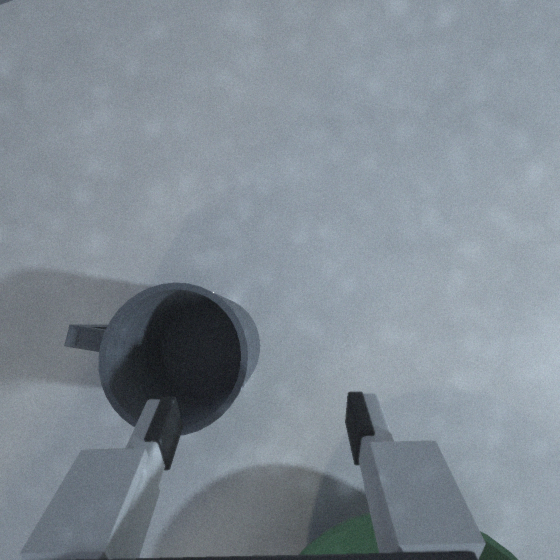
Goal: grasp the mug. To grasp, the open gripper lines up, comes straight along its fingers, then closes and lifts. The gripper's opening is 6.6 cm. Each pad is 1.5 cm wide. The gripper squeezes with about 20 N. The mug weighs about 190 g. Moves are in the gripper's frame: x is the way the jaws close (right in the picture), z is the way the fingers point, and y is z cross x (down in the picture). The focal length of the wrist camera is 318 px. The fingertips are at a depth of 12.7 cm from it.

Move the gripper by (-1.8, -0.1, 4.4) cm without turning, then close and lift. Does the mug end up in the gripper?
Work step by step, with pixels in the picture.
Open fingertips: (169, 342) and (296, 338)
Their height above the table: 7.3 cm
Way in: clear.
The fingers overlap it by 1.2 cm from their tips.
Width at the pads: 0.6 cm
Once gripped, the pads press on it about 5° from head-on.
Weight: about 190 g
Center of mass: (188, 348)
The pads can hold that.
Answer: Yes.

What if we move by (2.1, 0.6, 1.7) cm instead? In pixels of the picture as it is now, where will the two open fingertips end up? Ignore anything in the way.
(238, 389) and (385, 385)

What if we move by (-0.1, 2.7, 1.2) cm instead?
(193, 431) and (334, 427)

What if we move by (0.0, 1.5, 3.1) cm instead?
(202, 383) and (333, 379)

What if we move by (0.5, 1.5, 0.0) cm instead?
(199, 436) and (356, 432)

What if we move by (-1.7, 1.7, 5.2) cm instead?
(181, 358) and (297, 355)
